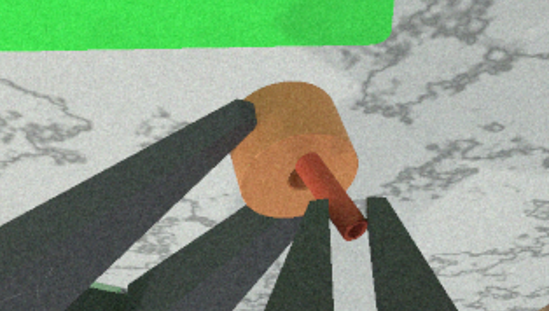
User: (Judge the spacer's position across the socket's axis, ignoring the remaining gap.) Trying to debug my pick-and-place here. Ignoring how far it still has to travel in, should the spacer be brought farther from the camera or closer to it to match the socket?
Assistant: Farther

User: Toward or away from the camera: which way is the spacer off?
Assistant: Toward the camera

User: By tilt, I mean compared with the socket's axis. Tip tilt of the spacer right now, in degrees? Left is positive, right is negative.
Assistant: +12.3°
